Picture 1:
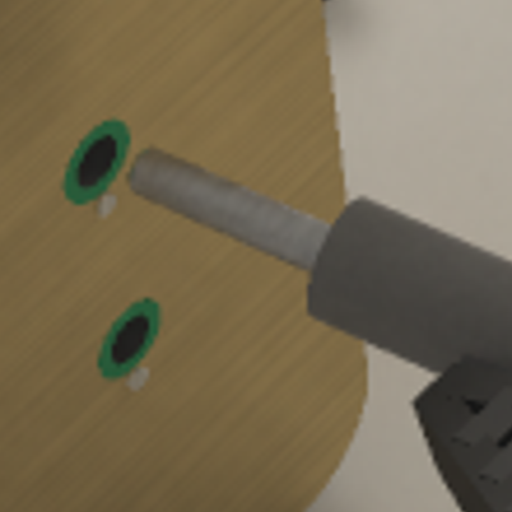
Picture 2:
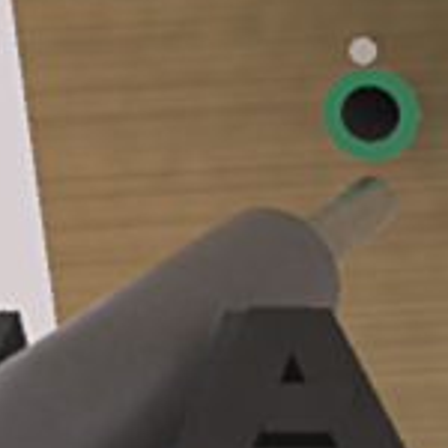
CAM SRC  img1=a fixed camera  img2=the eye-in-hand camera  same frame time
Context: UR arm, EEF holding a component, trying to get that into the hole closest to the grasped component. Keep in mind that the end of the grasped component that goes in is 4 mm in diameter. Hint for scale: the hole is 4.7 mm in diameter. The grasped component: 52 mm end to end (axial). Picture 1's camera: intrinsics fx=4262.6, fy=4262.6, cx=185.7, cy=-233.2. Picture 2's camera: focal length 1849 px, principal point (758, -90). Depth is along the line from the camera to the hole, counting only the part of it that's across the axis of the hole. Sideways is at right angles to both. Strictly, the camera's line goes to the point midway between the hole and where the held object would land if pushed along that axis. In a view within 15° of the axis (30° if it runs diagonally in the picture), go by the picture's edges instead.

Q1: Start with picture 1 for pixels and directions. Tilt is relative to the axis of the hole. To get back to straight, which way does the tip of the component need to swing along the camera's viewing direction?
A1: Away from the camera
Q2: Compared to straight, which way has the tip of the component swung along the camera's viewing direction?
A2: Toward the camera
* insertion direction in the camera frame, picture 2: [0.00, -0.19, 0.98]
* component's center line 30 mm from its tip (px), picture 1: (479, 320)
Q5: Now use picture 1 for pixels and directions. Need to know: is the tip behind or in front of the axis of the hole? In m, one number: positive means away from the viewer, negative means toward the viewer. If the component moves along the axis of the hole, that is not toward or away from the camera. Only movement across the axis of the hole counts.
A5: -0.005
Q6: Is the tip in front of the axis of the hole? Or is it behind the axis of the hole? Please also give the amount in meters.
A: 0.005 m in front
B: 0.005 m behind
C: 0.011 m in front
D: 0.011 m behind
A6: A
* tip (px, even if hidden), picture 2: (374, 199)
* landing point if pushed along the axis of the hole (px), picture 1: (79, 130)
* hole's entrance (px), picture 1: (96, 161)
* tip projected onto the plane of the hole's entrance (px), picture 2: (390, 172)
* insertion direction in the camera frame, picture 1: [-0.74, -0.41, 0.53]
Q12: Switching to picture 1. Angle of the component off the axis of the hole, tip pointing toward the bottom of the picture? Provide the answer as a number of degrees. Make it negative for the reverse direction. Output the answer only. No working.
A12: +8
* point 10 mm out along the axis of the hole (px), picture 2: (342, 154)
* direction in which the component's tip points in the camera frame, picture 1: [-0.85, -0.34, 0.40]
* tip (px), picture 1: (137, 167)
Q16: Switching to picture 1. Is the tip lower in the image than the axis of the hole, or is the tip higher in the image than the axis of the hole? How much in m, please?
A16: higher, 0.001 m
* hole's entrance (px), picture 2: (370, 113)
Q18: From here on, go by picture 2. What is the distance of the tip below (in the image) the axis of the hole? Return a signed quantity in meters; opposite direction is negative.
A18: +0.005
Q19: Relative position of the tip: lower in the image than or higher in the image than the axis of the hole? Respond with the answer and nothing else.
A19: lower
